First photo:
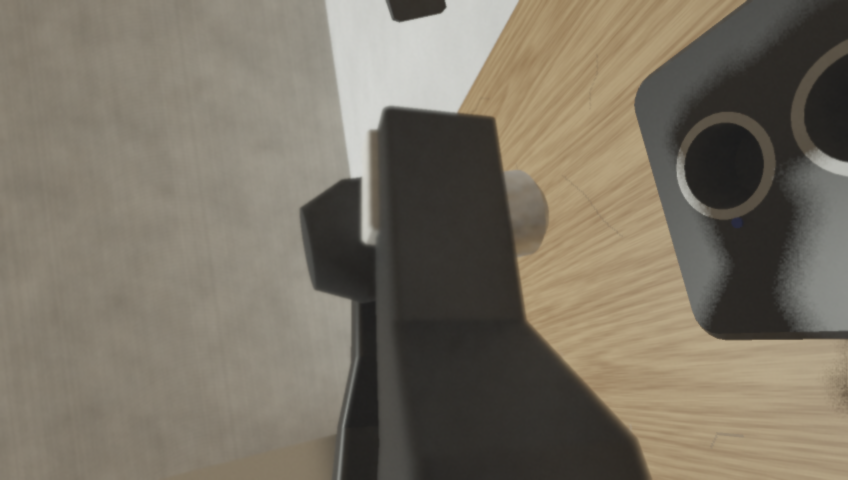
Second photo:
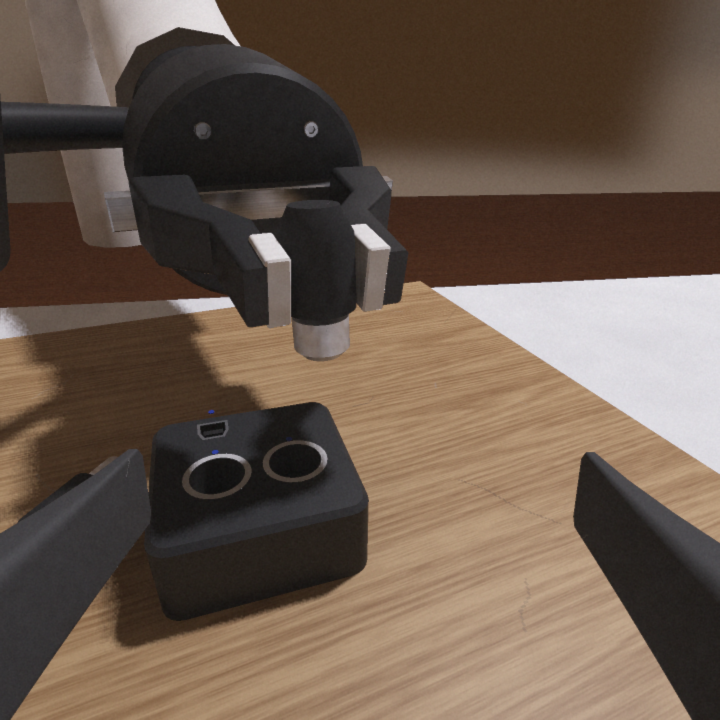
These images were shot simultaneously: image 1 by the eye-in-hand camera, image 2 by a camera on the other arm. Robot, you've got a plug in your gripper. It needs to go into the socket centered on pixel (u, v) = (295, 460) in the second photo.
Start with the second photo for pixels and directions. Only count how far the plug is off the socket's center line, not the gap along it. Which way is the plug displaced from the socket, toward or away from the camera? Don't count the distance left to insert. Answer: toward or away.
away

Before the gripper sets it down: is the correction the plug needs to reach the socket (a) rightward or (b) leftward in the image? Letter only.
b

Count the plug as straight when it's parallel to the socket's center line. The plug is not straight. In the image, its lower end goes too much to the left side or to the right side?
right

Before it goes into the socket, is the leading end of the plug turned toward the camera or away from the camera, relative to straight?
toward

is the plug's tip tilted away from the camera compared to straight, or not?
no

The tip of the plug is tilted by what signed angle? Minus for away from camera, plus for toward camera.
+2.0°
